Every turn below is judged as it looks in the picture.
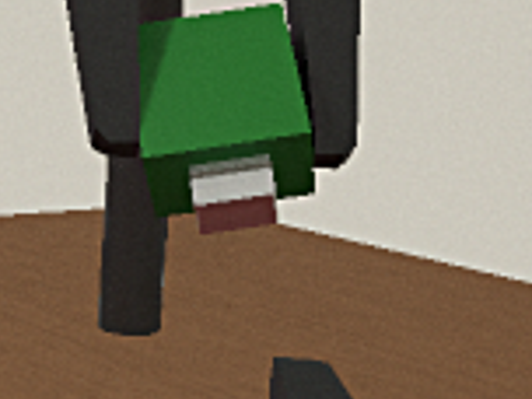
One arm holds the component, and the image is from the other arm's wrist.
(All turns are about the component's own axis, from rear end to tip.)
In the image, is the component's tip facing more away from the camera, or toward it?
toward

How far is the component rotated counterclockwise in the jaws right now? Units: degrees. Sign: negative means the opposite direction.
18
